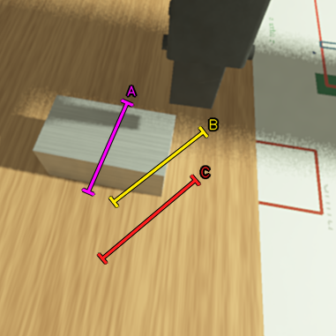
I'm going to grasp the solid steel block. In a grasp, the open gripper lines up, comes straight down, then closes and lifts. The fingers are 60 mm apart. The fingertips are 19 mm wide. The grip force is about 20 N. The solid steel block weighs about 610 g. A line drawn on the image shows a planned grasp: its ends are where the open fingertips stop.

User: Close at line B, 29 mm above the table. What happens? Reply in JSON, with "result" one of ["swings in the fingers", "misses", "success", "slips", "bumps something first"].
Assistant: {"result": "slips"}
